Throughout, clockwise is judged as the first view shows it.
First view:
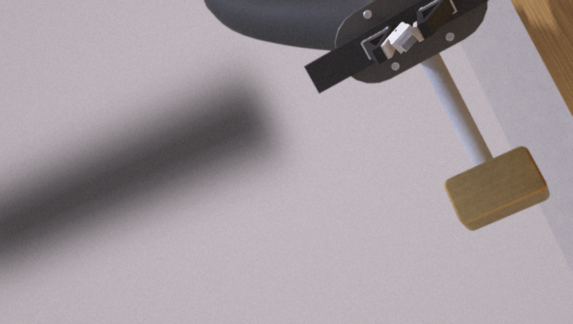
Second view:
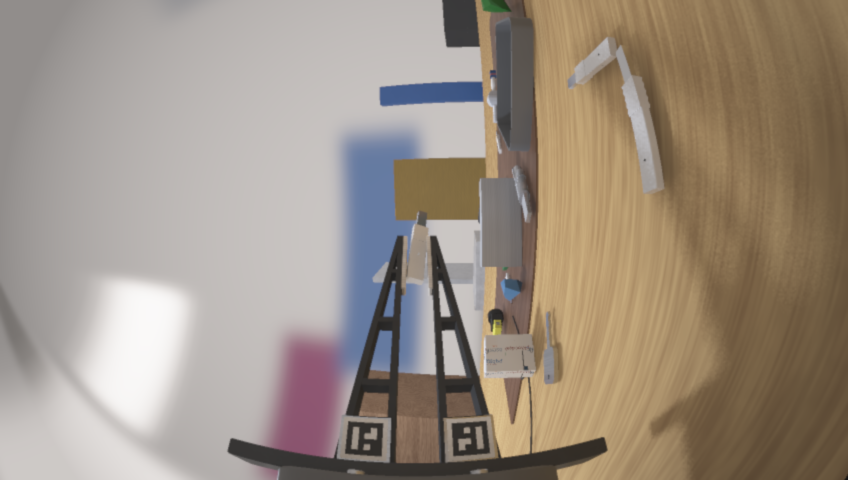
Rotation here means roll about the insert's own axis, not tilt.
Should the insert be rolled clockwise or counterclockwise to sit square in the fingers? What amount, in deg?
Clockwise, 18 degrees

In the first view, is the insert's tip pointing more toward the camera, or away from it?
Toward

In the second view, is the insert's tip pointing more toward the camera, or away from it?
Away
